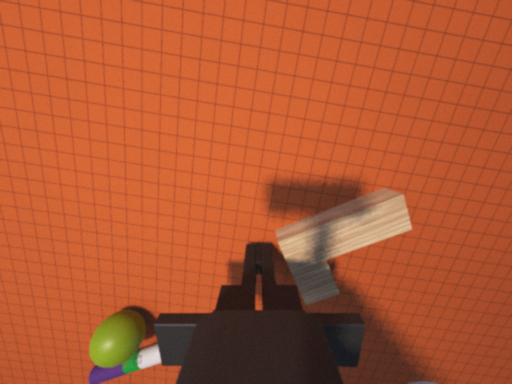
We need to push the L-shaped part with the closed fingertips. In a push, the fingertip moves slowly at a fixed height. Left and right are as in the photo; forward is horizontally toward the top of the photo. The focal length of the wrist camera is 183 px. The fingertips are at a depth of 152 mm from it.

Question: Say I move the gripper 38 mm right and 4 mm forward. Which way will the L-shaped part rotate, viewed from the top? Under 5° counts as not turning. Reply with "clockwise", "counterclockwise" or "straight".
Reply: straight

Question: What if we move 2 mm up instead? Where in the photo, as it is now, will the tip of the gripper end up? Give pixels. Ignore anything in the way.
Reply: (258, 249)

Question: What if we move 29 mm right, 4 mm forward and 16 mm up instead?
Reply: (297, 256)
